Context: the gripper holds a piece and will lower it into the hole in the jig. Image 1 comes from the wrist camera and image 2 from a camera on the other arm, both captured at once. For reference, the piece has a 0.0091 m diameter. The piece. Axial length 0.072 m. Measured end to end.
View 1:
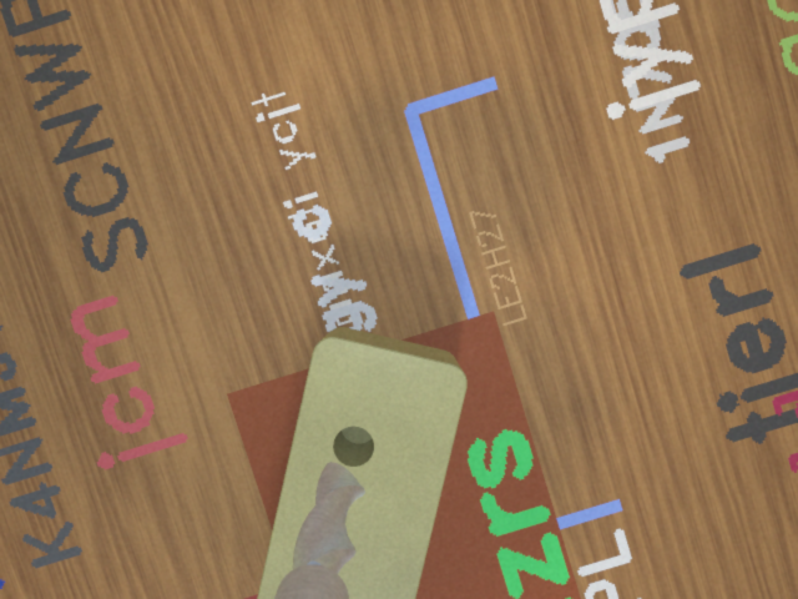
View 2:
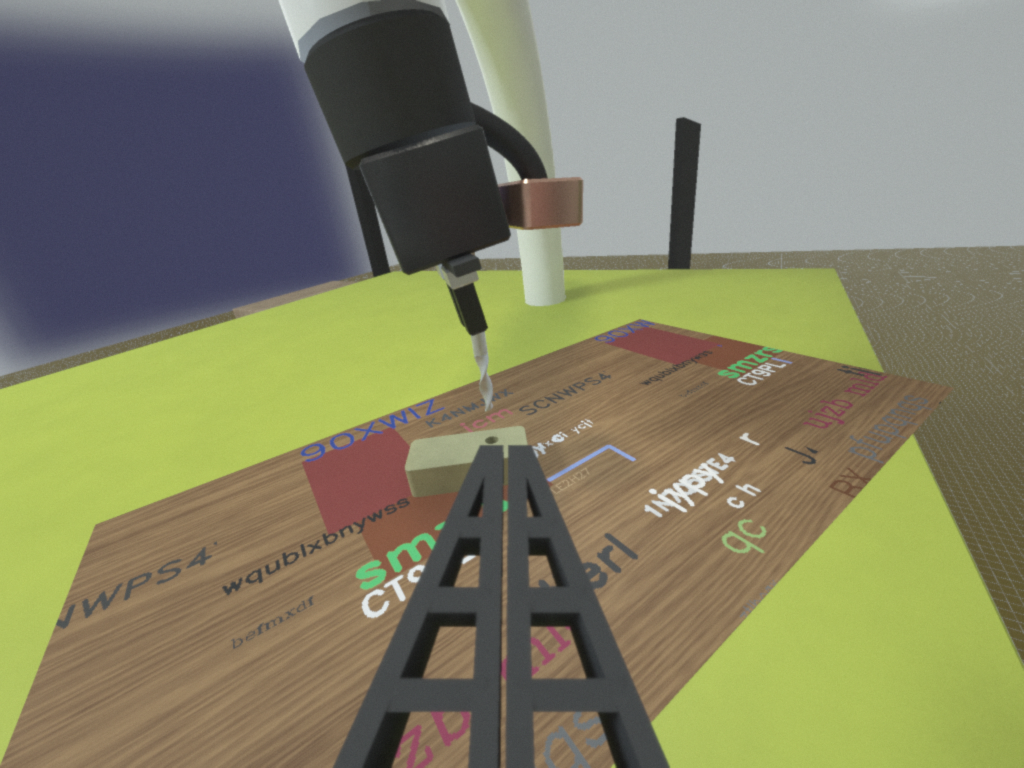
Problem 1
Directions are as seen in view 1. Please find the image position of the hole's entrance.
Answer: (353, 446)
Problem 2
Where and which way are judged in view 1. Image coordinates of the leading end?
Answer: (343, 479)
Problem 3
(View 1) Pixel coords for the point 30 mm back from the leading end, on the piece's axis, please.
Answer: (323, 556)
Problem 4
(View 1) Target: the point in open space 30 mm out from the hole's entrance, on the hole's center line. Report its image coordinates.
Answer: (341, 496)
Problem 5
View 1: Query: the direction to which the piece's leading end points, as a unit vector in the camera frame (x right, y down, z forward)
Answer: [0.00, -0.06, 1.00]
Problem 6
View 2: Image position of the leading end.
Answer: (489, 408)
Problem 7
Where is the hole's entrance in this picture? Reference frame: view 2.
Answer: (491, 440)
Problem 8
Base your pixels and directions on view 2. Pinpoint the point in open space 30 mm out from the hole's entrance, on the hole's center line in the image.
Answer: (485, 403)
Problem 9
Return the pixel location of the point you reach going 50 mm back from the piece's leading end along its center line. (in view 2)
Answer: (478, 339)
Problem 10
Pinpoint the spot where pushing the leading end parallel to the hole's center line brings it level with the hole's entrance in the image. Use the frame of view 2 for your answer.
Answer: (493, 439)
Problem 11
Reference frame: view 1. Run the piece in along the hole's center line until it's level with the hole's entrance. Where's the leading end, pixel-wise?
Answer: (353, 439)
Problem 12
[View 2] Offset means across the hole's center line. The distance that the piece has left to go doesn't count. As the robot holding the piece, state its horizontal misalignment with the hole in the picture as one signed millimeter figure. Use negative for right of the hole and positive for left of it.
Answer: -2 mm
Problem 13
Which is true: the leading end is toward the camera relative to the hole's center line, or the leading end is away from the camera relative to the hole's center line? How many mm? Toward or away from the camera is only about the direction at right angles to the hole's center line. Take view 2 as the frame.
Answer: 0 mm
